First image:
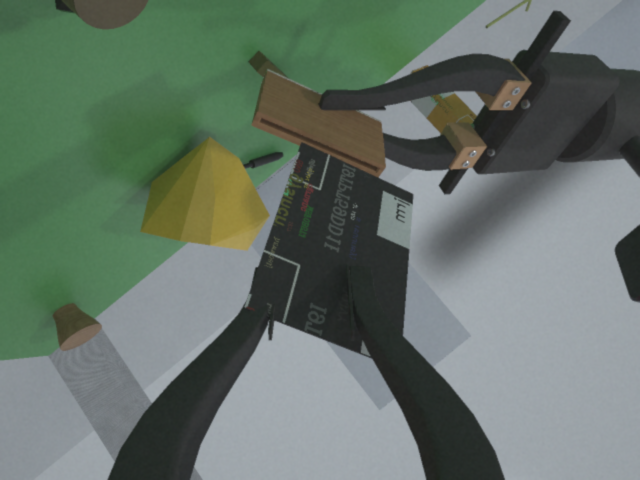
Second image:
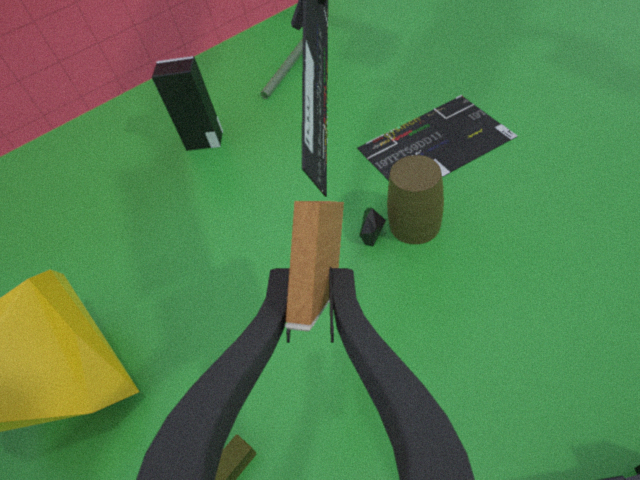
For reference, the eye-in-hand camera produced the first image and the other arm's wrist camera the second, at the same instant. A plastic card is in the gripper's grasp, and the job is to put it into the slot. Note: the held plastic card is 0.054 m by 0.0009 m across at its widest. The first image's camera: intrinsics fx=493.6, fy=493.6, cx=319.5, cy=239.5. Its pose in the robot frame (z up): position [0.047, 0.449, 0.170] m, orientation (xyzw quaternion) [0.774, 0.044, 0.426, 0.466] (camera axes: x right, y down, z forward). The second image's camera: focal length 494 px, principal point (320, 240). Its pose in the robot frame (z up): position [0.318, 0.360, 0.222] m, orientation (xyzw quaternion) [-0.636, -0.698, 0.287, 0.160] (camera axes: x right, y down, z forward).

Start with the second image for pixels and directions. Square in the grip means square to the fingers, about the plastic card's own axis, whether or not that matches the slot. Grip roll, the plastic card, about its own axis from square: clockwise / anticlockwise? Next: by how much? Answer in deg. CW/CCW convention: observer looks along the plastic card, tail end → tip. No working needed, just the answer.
23° clockwise
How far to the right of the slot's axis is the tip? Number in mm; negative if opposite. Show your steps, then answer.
Tip at (316, 185), slot at (323, 201)
Gap along the axis ≈ 5.0 mm
Pushed straight in, it lands at (315, 201)
Its miss has a component of 8.2 px to the left
Scale that way ≈ 3.07 px/mm
Offset = 8.2 / 3.07 = 2.7 mm
Final answer: -2.7
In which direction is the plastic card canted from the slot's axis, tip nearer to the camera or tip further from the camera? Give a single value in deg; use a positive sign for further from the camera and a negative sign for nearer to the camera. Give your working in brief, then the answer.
Tip at (316, 185)
50 mm back along its center line: (317, 25)
If it were straight, that would be at (328, 17)
The difference has a component of 7.5 px further from the camera
At about 1.15 px/mm, that's 7.5 / 1.15 = 6.5 mm
Its tail end leans asin(6.5 / 50) = 7° that way, so its tip points nearer to the camera
Final answer: -7
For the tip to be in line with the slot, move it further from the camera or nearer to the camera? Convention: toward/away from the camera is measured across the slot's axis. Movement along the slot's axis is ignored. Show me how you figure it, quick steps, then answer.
The second image: tip at (316, 185), slot at (323, 201)
The first image: tip at (358, 168), slot at (320, 146)
Let g be the gap along the axis, d the offset away from the second image's camera, and s the offset to the right in the second image
s ≈ -2.7 mm
In the second image it looks 4.7 mm out along the axis: 1.0 g + 0.01 d = 4.7
In the first image it looks 16.7 mm across the axis (right is positive): -0.97 d + 0.24 s = 16.7
Solving: g = 4.9 mm, d = -17.9 mm
Final answer: Further
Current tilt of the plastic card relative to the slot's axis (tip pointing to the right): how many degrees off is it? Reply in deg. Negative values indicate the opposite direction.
4
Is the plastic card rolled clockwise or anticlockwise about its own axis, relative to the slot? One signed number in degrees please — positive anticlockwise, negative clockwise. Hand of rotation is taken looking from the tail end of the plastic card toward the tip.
2
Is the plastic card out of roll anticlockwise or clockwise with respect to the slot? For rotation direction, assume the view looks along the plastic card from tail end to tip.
Anticlockwise
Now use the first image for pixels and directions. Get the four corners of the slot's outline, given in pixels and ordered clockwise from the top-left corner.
(261, 119), (377, 168), (375, 172), (259, 123)
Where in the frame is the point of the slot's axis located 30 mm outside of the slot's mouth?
(318, 191)
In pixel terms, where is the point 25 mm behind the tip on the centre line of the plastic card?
(350, 208)
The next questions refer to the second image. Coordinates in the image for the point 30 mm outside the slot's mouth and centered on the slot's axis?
(330, 113)
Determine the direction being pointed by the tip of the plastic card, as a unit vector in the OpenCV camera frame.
[-0.01, 1.00, -0.04]
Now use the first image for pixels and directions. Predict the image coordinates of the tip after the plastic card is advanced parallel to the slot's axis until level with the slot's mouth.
(358, 161)
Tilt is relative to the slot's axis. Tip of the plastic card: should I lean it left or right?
Left.
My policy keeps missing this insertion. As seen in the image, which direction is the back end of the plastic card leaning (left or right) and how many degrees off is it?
Left, 8 degrees
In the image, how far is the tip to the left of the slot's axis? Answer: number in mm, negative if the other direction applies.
-16.2
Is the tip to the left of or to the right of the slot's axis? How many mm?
16.2 mm right
